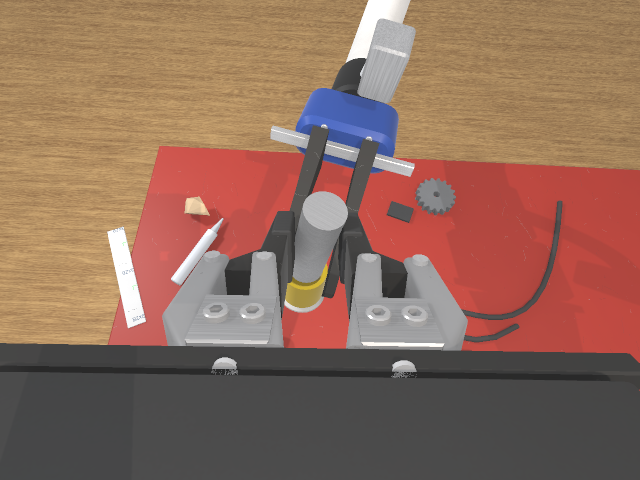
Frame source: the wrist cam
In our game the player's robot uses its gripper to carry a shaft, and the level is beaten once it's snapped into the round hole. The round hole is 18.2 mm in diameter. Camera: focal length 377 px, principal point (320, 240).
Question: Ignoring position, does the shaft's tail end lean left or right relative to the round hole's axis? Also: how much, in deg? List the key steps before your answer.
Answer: Tip at (305, 266)
30 mm back along its center line: (316, 235)
If it were straight, that would be at (310, 231)
The difference has a component of 6.5 px right
At about 2.54 px/mm, that's 6.5 / 2.54 = 2.6 mm
Its tail end leans asin(2.6 / 30) = 5° that way, so its tip points left
Final answer: right, 5 degrees
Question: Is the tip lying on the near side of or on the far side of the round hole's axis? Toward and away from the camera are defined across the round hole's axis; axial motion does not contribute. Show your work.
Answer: Tip at (305, 266), round hole at (304, 268)
Gap along the axis ≈ 12.0 mm
Pushed straight in, it lands at (304, 277)
Its miss has a component of 9.2 px to the near side
Scale that way ≈ 1.82 px/mm
Offset = 9.2 / 1.82 = 5.1 mm
Final answer: near side
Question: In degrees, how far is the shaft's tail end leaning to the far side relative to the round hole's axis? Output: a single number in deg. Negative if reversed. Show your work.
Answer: If it were straight, the shaft would be seen about 28° from end-on
It's seen about 25° from end-on
Its tail end leans 28 - 25 = 3° to the near side, so its tip points to the far side
Final answer: -3
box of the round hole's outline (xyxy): [286, 252, 323, 285]
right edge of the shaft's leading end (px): (322, 269)
